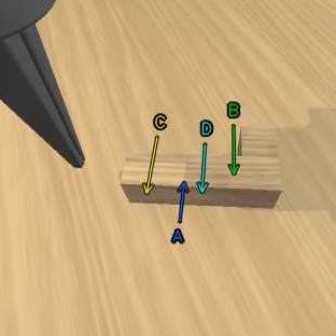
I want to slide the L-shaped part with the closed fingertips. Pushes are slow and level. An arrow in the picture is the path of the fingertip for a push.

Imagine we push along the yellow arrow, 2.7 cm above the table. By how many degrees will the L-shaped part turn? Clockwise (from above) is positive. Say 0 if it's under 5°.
-27
